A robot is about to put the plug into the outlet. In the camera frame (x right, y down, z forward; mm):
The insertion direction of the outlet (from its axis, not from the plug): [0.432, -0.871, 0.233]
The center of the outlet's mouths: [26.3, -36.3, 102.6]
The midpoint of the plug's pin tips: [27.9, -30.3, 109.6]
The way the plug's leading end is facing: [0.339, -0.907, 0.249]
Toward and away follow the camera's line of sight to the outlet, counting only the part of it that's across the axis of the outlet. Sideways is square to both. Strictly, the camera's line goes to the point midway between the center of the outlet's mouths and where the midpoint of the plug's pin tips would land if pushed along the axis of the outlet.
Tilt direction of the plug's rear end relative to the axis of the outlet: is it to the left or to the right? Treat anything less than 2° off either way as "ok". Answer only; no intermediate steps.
right
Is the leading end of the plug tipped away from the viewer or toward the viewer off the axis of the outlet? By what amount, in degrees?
0°
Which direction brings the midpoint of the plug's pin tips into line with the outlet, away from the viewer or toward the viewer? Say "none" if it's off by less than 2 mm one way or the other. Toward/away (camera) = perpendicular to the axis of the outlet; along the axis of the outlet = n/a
toward
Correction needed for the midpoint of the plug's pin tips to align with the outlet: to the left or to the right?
left
